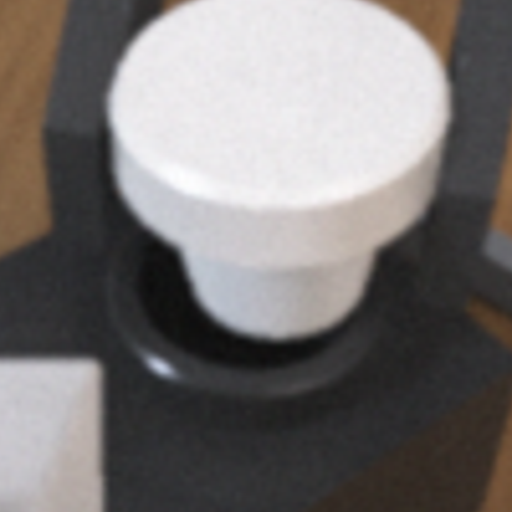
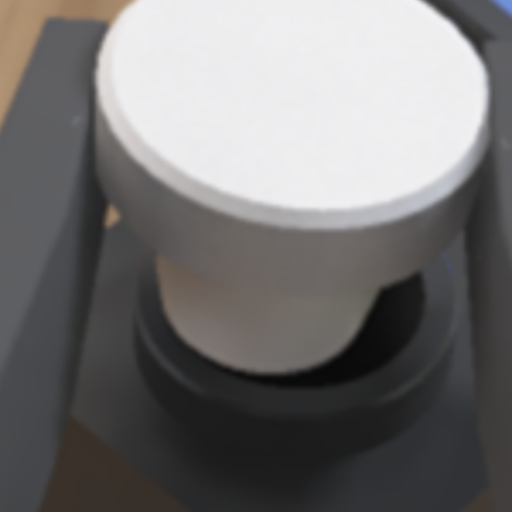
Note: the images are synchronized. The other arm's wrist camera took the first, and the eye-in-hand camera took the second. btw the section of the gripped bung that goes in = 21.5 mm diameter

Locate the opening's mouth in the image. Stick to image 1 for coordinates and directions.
[247, 284]
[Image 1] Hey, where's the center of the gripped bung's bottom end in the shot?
[278, 272]
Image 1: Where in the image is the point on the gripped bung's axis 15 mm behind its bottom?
[278, 160]
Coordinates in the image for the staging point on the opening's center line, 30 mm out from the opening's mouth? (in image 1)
[271, 46]
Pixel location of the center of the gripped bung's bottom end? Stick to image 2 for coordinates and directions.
[262, 294]
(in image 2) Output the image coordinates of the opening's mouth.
[296, 289]
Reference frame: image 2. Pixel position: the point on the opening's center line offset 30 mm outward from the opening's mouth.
[313, 15]
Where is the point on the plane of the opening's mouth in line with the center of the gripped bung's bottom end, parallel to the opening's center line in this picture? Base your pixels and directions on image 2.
[262, 300]
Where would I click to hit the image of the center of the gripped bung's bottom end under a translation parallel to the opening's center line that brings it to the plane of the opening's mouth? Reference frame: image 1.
[278, 278]
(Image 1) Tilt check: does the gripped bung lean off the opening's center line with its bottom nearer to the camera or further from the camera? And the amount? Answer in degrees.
0.0 degrees
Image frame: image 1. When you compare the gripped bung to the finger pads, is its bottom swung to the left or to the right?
Right
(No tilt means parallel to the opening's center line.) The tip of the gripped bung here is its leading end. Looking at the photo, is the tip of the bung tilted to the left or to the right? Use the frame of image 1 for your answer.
To the right.
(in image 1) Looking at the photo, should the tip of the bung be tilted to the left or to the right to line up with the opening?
To the left.
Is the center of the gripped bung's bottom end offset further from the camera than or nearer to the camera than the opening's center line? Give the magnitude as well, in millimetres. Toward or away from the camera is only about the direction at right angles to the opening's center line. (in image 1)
1.3 mm further
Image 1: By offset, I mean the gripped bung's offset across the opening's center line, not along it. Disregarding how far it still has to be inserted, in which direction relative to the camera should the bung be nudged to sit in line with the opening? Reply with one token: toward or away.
toward
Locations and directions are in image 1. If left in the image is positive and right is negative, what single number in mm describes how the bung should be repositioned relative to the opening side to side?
+2.9 mm
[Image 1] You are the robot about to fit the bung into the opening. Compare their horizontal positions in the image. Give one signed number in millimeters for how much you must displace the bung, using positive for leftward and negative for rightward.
+2.9 mm
